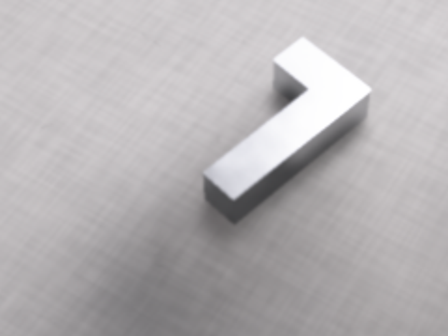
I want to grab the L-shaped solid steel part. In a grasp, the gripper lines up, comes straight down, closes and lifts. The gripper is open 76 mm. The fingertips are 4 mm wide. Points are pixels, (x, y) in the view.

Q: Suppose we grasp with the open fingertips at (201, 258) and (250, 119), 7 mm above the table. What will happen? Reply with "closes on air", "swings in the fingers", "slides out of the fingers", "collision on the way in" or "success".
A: slides out of the fingers
